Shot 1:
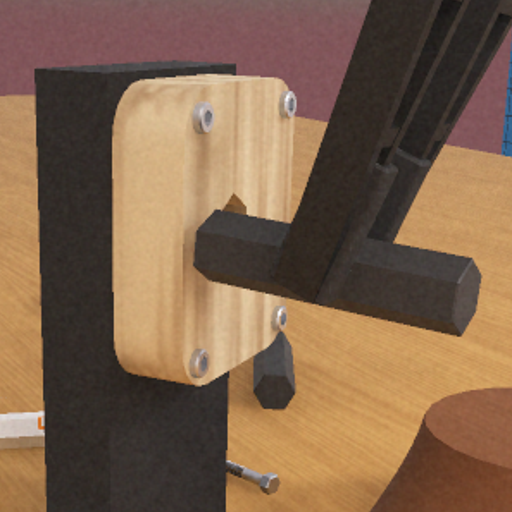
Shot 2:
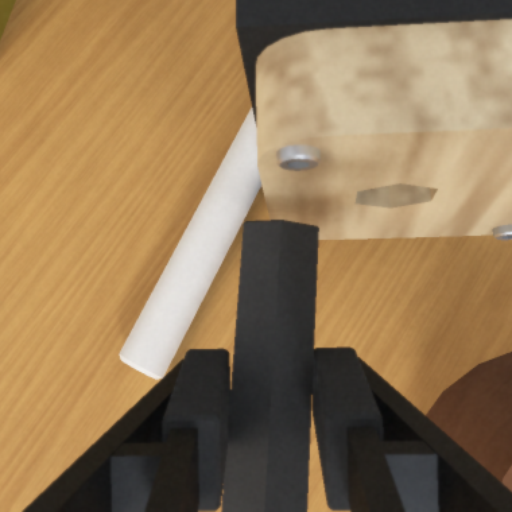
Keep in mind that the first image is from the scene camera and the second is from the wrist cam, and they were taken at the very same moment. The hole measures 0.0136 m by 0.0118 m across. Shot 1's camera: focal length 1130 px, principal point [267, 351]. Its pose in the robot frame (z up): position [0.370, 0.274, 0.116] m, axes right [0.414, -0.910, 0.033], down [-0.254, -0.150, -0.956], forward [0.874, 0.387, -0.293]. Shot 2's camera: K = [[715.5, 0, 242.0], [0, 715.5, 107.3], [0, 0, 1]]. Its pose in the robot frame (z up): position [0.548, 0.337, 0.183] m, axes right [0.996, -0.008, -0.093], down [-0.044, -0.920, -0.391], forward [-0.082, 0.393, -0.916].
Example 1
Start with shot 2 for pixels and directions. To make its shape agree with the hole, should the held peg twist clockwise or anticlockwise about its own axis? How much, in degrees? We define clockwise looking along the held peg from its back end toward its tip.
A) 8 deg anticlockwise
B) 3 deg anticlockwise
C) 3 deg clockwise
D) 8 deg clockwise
B
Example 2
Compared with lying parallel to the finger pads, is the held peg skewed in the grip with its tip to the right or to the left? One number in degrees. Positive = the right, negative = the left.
5
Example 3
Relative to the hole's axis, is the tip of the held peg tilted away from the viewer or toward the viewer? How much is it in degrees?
toward, 3 deg
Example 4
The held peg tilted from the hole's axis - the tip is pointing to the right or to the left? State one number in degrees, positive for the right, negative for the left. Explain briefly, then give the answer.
Tip at [281, 227]
30 mm back along its center line: [268, 444]
If it were straight, that would be at [287, 445]
The difference has a component of 20.2 px to the left
At about 7.3 px/mm, that's 20.2 / 7.3 = 2.8 mm
Its back end leans asin(2.8 / 30) = 5° that way, so its tip points to the right
=> 5
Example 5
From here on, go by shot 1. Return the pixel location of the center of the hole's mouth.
[232, 228]
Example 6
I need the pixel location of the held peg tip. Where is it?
[210, 244]
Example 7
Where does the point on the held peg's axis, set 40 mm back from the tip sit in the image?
[421, 288]
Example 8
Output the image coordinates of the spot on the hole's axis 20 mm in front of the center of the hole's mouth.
[330, 239]
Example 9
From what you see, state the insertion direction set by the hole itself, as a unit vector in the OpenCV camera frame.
[-0.91, -0.15, 0.39]
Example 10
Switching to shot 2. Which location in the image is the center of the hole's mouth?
[395, 196]
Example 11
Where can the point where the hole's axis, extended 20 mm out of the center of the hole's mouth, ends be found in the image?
[408, 333]
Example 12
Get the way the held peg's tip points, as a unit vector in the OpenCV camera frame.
[0.08, -0.94, 0.34]
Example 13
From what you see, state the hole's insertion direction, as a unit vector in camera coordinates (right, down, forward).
[-0.01, -0.92, 0.39]
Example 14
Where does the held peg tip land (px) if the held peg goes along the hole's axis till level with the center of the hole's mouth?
[280, 199]
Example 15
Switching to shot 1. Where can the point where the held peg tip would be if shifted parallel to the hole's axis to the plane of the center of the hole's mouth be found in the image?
[189, 242]
